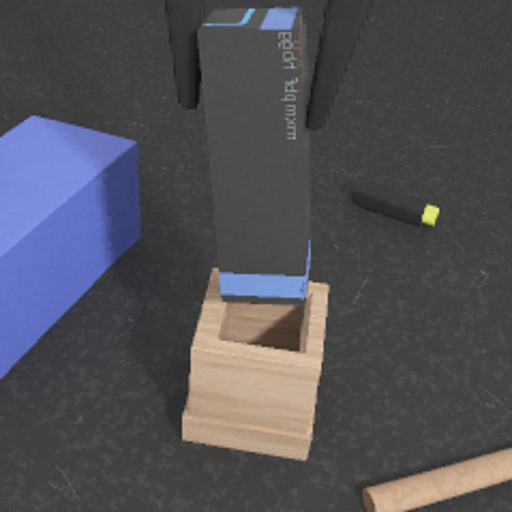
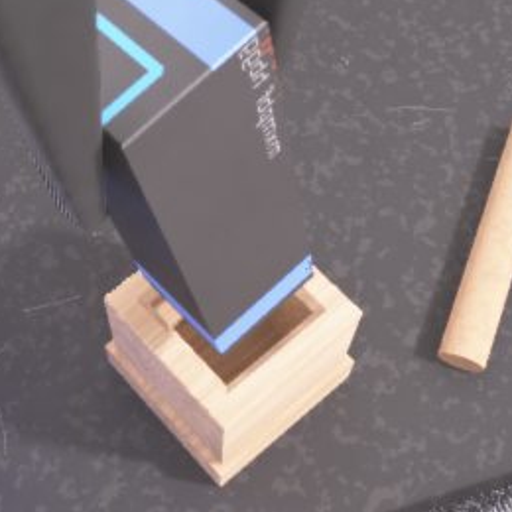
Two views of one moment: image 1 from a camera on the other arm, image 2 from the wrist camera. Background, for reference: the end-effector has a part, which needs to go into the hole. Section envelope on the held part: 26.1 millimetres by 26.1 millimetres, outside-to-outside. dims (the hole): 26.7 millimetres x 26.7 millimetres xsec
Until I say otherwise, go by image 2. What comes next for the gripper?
Tilt the part's top 9.9° right, pivoting on its tip. Move the part 1 mm right and 1 mm closer to the camera. Then slide it straight in.
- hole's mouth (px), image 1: (264, 313)
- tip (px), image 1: (267, 282)
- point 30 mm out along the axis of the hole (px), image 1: (272, 242)
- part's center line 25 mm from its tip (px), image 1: (265, 213)
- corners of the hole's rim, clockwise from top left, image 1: (230, 282), (306, 294), (300, 348), (217, 335)
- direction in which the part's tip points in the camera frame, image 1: [0.12, 0.75, 0.65]
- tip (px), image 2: (227, 277)
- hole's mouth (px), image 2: (230, 304)
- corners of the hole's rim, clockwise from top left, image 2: (148, 300), (234, 230), (314, 309), (226, 383)
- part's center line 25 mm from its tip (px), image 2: (208, 226)
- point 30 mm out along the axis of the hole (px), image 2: (234, 247)
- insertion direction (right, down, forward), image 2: [0.10, 0.41, 0.91]
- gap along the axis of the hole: 13 mm
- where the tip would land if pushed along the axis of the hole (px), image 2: (226, 300)
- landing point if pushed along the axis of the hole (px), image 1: (264, 311)

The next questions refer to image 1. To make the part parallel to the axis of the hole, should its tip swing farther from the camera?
yes

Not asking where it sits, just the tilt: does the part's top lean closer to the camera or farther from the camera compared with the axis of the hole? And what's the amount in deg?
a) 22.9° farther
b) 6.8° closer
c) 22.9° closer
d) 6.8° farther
d
